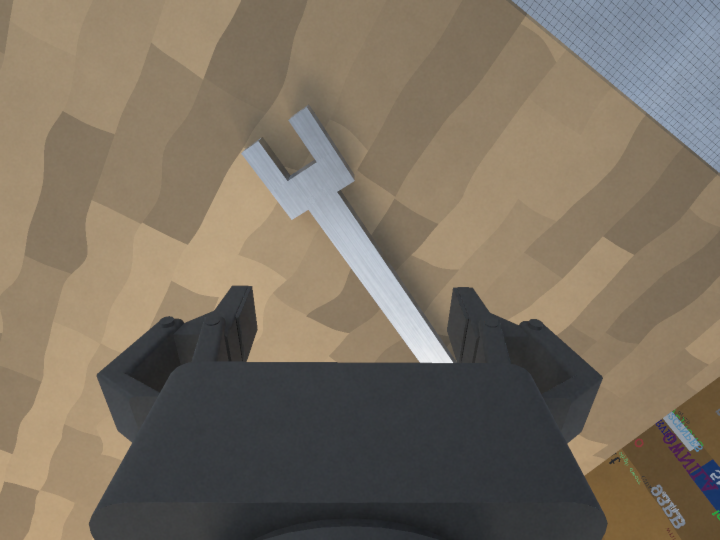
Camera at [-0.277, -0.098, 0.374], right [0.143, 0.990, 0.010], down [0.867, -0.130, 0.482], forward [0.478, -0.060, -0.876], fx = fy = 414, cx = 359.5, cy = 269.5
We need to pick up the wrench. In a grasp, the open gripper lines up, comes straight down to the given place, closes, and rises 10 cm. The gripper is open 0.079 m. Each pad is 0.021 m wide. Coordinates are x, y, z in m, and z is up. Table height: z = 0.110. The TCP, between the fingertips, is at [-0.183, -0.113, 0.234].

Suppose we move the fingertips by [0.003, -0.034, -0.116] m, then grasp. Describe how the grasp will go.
A finger hits the wrench on the way in.
